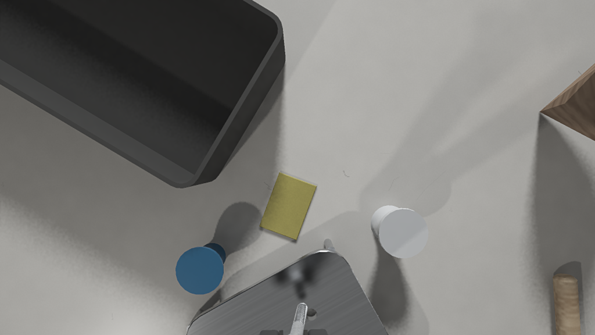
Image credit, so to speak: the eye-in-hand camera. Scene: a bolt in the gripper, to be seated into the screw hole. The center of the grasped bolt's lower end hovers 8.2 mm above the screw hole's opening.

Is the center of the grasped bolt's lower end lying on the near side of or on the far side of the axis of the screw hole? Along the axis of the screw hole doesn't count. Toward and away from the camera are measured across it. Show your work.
Leading end at [302, 307], screw hole at [311, 314]
Gap along the axis ≈ 8.2 mm
Pushed straight in, it lands at [302, 301]
Its miss has a component of 13.8 px to the near side
Scale that way ≈ 1.7 px/mm
Offset = 13.8 / 1.7 = 8.1 mm
=> near side

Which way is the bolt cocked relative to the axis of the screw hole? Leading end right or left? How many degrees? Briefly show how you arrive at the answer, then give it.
Leading end at [302, 307]
20 mm back along its center line: [298, 325]
If it were straight, that would be at [303, 326]
The difference has a component of 5.0 px left
At about 2.02 px/mm, that's 5.0 / 2.02 = 2.5 mm
Its back end leans asin(2.5 / 20) = 7° that way, so its leading end points right
=> 7° right
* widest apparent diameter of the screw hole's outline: 12 px
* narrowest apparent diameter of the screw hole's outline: 12 px
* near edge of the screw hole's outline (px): [310, 308]
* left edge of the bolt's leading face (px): [297, 307]
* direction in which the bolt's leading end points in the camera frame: [0.12, -0.01, 0.99]
